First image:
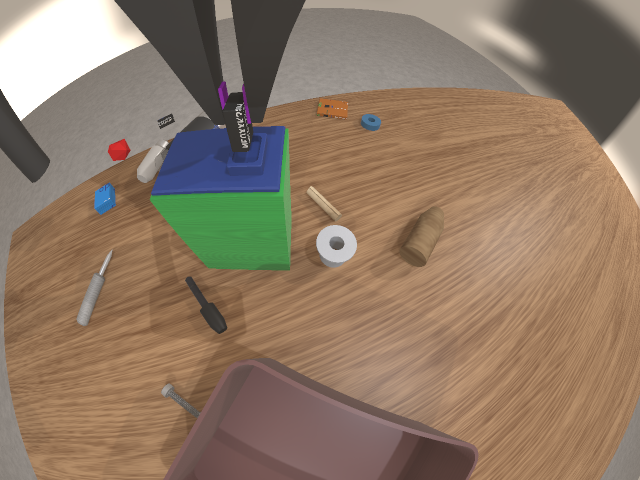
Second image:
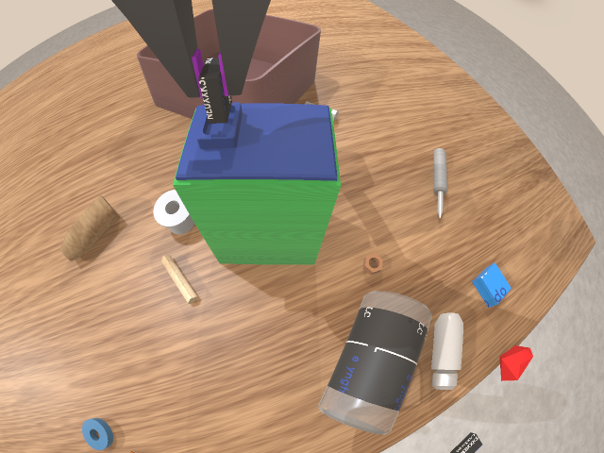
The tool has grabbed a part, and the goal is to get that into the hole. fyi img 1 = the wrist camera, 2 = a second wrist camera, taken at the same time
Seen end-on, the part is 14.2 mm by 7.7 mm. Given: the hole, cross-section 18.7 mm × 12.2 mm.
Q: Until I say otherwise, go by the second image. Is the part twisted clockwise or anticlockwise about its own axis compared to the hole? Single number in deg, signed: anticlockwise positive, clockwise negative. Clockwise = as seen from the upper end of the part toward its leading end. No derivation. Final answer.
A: 0
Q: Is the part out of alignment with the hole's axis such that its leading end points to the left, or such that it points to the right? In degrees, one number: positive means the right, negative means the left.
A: 0
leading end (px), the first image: (243, 141)
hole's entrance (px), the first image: (247, 148)
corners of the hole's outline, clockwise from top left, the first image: (238, 135), (262, 135), (257, 162), (230, 163)
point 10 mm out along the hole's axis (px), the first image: (244, 132)
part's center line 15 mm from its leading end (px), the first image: (238, 115)
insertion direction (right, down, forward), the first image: [-0.07, 0.43, 0.90]
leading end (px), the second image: (220, 112)
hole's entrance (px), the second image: (219, 119)
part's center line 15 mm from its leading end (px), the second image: (215, 83)
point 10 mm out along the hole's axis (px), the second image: (215, 101)
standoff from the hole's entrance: 0.41 cm
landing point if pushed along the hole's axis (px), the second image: (222, 119)
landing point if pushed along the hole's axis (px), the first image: (244, 148)
